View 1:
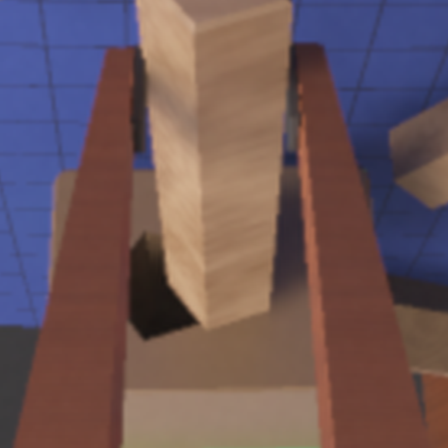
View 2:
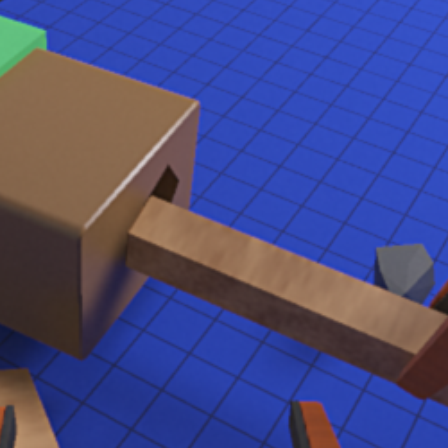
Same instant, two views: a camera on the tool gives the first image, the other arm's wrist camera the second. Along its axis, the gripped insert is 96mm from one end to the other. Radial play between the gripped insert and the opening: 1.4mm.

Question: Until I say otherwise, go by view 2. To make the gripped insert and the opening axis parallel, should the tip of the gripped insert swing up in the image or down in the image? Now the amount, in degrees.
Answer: down, 1°
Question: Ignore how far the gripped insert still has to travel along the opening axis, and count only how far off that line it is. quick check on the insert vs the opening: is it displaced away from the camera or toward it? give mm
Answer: toward the camera, 7.6 mm
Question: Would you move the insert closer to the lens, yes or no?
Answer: No
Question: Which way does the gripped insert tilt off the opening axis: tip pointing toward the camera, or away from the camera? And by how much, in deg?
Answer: toward, 1°
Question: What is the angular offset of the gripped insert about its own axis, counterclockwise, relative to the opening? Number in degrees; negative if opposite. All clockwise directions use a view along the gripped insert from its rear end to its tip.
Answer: 0
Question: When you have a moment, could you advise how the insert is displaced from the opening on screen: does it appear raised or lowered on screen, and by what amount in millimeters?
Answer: Lowered, 7.6 mm
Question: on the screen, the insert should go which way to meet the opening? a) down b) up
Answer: b
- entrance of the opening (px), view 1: (164, 285)
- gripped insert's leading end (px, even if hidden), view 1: (223, 282)
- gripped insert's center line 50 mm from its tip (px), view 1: (222, 154)
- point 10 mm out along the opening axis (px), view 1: (161, 265)
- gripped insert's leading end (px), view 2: (140, 230)
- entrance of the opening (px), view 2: (159, 205)
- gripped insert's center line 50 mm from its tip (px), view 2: (328, 309)
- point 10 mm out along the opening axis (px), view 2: (193, 218)
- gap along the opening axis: 0.4 mm
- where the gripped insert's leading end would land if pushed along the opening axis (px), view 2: (139, 229)
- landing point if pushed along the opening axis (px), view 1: (223, 283)
